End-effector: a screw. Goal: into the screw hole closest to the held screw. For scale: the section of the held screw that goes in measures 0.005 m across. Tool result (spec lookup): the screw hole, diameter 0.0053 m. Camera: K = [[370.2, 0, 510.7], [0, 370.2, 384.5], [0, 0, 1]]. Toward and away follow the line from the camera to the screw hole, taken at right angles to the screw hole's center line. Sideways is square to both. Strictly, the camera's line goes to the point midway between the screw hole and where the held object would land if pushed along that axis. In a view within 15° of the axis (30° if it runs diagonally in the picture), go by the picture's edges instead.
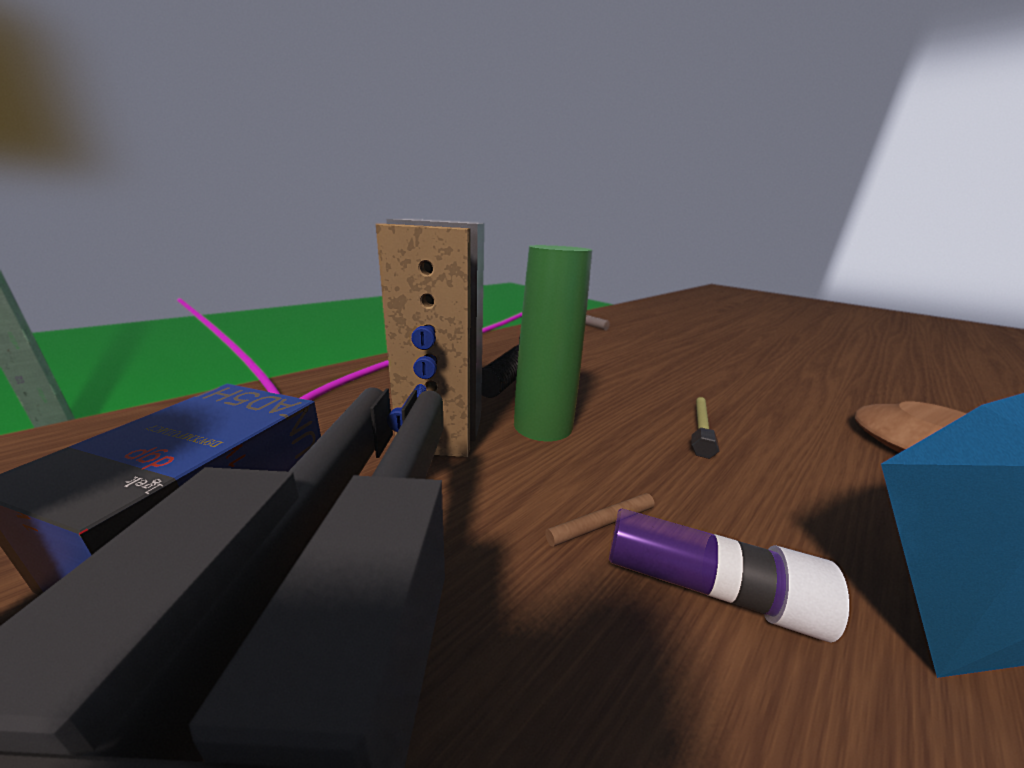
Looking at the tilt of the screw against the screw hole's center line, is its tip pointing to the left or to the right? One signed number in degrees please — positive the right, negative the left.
1
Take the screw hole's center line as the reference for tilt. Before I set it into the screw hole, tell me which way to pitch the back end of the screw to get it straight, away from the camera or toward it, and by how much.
Toward the camera by 2°
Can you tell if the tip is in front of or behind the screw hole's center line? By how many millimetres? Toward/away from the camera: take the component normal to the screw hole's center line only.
2 mm in front
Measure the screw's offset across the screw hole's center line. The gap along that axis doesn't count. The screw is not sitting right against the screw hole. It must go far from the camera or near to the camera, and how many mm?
Far from the camera, by 2 mm.
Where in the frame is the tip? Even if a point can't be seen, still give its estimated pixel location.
(421, 388)
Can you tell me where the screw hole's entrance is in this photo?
(431, 387)
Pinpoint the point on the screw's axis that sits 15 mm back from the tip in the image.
(410, 405)
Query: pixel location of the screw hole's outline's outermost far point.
(428, 391)
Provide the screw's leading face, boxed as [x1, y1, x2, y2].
[415, 383, 426, 393]
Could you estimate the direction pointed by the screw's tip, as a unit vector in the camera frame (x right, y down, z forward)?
[0.07, -0.43, 0.90]
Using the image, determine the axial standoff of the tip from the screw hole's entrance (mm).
9
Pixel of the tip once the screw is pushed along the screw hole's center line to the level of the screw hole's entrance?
(426, 380)
